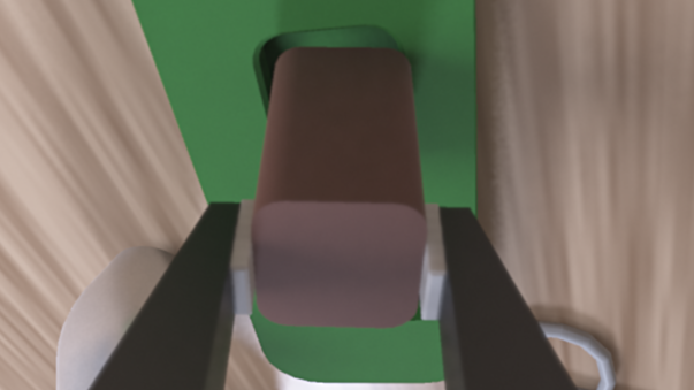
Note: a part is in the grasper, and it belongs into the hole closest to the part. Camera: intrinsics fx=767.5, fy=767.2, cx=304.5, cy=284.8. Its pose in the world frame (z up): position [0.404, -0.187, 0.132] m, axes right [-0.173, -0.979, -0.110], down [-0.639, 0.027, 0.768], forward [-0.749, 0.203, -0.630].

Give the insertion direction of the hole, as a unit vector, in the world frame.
[0.00, 0.00, -1.00]
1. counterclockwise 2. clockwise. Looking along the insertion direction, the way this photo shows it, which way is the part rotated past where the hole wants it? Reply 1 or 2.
2
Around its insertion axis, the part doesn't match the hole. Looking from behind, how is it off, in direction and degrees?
Clockwise by 9°
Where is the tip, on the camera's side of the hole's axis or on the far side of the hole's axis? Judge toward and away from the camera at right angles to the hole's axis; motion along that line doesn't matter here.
Far side
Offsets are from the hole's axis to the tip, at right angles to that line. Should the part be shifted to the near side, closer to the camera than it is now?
Yes
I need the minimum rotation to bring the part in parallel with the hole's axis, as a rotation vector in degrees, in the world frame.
[-5, -6, 0]
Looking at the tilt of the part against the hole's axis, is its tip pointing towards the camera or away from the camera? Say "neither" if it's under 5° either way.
Away
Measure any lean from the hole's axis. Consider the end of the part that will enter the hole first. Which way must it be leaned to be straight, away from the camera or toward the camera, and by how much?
Toward the camera, 7°
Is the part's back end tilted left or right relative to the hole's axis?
Right
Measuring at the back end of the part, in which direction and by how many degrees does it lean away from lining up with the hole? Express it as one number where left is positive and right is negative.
-3°
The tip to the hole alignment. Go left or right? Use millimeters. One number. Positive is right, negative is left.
-1.9
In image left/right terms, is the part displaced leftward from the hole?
No
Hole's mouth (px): [333, 94]
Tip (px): [341, 108]
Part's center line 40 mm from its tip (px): [338, 253]
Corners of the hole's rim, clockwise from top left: [251, 40], [396, 26], [407, 143], [280, 151]
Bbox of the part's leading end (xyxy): [273, 46, 413, 164]
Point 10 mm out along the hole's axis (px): [328, 129]
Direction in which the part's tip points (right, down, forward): [0.05, -0.69, 0.72]
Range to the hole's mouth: 14.5 cm
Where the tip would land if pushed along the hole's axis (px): [342, 101]
